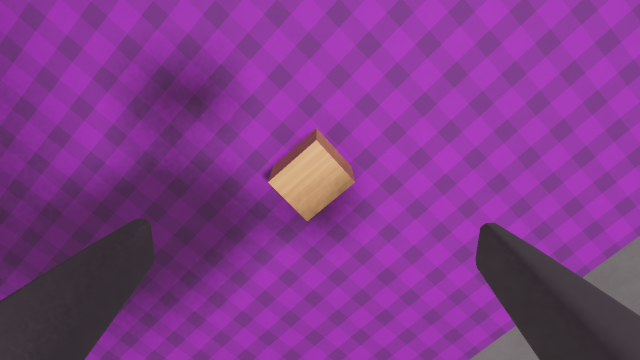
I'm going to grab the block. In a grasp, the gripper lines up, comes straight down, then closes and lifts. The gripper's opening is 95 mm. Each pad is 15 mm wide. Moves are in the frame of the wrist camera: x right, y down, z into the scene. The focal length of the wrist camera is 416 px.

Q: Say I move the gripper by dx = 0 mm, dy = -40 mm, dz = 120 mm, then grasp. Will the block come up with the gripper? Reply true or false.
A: false
